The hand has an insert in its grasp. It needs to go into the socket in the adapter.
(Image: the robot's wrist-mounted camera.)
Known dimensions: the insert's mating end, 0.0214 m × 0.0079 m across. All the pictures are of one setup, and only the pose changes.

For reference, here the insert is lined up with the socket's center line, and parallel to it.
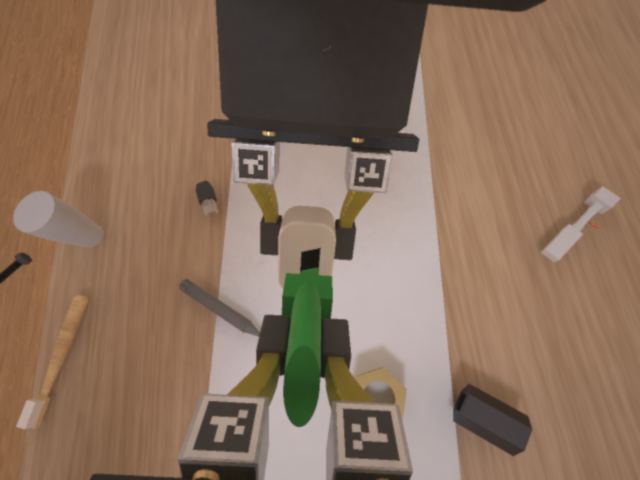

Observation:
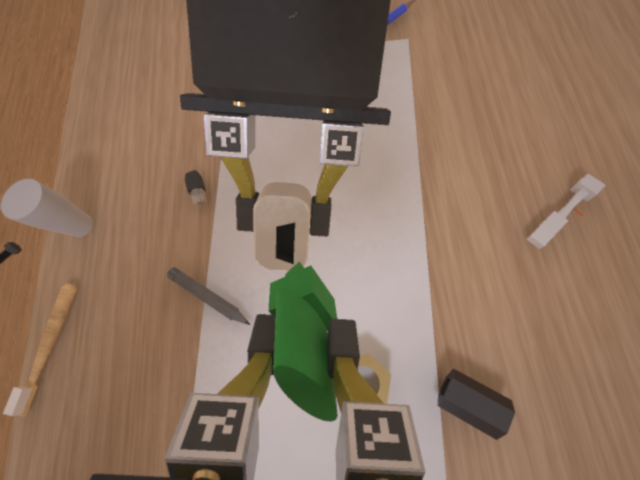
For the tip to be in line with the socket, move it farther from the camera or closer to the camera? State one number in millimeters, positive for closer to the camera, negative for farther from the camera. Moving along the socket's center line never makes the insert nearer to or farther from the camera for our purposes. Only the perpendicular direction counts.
5
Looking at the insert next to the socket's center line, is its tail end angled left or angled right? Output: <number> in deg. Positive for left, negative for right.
-6

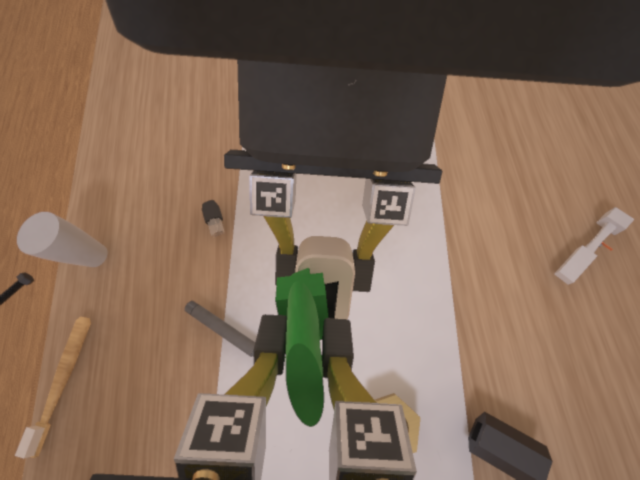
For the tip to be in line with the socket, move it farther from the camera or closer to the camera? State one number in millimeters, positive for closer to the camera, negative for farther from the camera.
-9
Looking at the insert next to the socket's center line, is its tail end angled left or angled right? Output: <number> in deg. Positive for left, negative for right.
-4

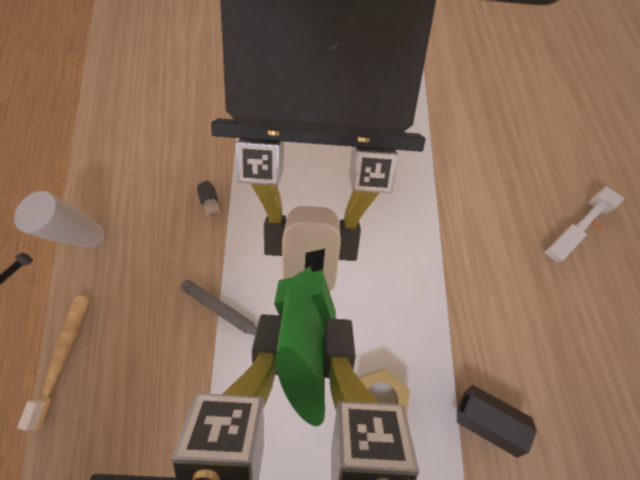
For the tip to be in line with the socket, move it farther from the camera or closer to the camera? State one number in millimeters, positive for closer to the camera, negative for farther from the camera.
1
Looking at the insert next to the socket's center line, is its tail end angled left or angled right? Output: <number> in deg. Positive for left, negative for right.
0

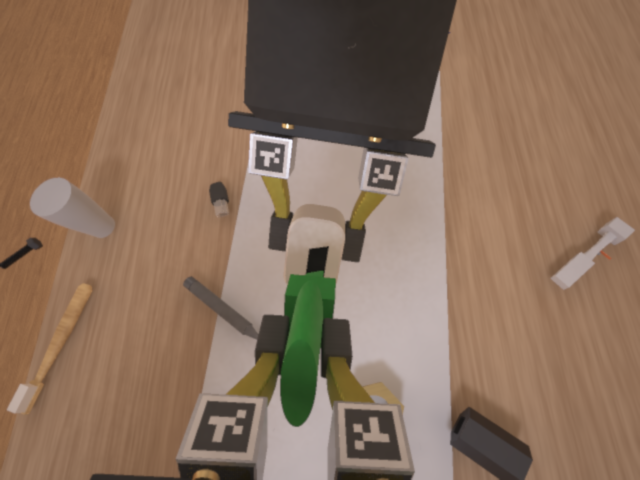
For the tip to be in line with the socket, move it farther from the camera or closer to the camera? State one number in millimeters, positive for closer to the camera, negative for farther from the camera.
3
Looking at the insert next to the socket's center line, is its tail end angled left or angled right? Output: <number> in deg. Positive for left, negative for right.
0

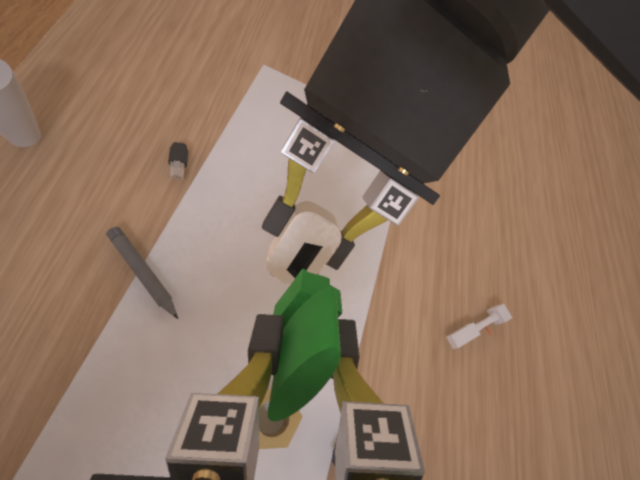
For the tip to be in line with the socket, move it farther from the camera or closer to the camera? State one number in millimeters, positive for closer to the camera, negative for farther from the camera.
4
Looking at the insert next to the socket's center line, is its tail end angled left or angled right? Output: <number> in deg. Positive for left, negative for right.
3

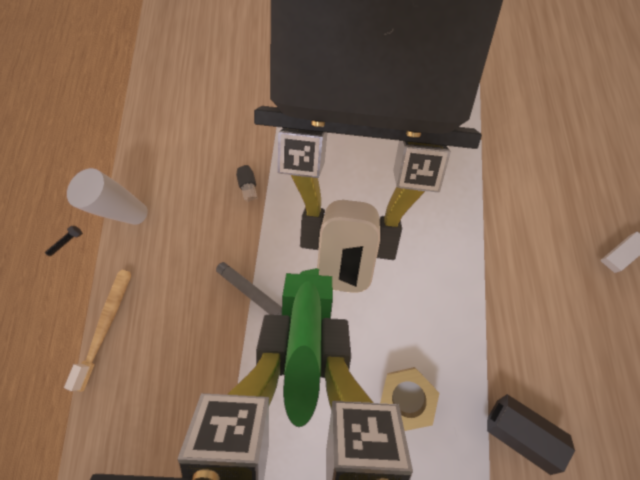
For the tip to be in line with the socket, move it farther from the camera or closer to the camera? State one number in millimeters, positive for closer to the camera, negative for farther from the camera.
6
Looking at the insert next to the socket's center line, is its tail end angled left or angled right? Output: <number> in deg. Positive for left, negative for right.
-6

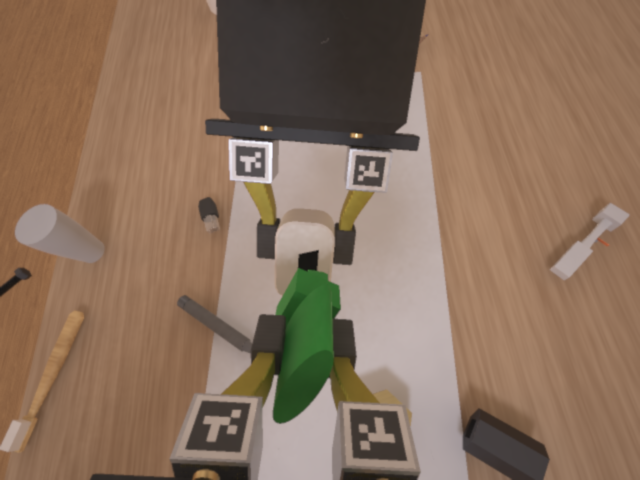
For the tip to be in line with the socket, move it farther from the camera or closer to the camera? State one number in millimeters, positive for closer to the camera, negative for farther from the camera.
2
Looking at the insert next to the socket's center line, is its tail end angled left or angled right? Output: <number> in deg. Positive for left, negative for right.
-2
